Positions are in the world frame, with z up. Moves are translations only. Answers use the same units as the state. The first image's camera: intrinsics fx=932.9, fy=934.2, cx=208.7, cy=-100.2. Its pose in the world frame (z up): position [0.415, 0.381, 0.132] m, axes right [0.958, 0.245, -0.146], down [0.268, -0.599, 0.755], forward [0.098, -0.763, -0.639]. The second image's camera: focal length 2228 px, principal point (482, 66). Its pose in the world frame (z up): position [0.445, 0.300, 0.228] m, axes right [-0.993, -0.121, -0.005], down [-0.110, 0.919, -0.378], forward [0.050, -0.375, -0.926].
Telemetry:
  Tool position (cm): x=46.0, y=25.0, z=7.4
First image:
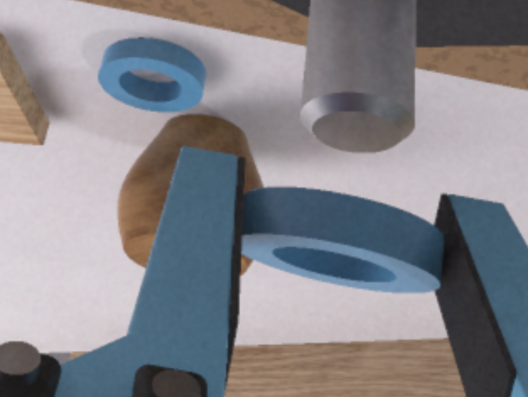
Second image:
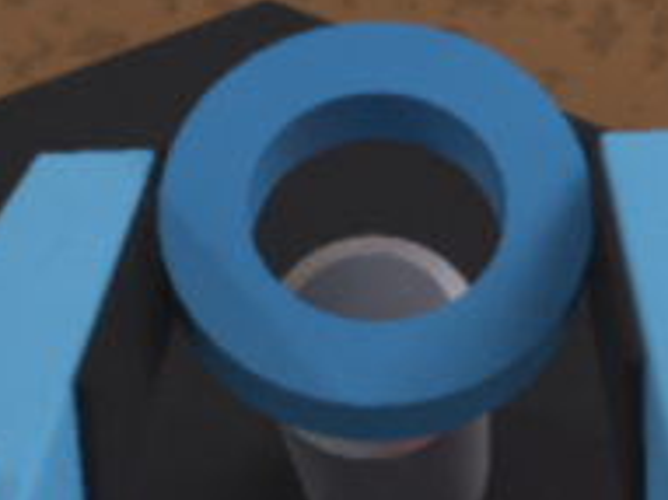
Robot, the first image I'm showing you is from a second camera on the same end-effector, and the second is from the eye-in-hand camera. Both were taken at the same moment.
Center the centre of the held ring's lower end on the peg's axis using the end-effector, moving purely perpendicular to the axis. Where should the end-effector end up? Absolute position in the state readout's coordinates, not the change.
x=46.1, y=25.3, z=7.4
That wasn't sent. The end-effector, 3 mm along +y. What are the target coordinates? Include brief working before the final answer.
Now at x=46.0, y=25.0, z=7.4
Move by x=0.0, y=0.3, z=0.0
x: 46.0 + 0.0 = 46.0
y: 25.0 + 0.3 = 25.3
z: 7.4 + 0.0 = 7.4
So: x=46.0, y=25.3, z=7.4
